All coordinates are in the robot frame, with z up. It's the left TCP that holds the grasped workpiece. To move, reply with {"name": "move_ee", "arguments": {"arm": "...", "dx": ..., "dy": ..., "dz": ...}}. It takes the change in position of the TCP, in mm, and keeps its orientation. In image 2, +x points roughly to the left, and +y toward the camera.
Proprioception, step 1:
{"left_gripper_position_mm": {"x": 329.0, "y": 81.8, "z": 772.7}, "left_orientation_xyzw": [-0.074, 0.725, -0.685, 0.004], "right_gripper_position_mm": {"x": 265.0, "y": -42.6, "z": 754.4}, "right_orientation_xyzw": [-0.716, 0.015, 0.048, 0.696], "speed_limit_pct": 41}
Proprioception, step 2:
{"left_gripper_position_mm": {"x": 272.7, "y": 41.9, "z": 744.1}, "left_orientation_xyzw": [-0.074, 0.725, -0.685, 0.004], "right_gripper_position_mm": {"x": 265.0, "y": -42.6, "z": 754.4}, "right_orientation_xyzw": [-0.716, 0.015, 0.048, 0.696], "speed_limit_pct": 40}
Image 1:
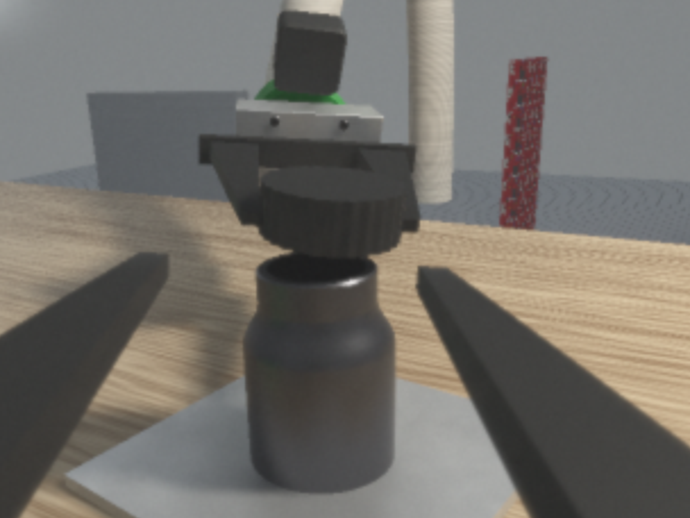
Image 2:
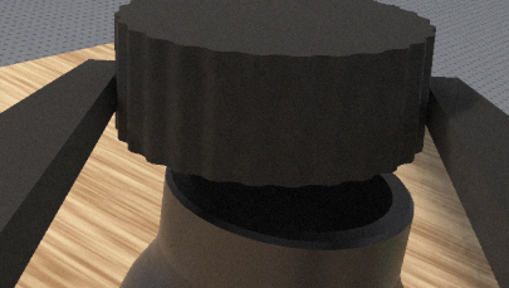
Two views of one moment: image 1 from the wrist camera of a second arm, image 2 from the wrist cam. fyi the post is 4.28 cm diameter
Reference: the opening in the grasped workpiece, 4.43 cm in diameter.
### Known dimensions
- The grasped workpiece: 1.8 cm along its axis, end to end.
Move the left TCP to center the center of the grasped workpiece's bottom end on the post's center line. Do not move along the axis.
{"name": "move_ee", "arguments": {"arm": "left", "dx": -4.6, "dy": -4.0, "dz": 0.0}}
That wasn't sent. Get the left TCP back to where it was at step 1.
{"name": "move_ee", "arguments": {"arm": "left", "dx": 56.3, "dy": 39.9, "dz": 28.6}}
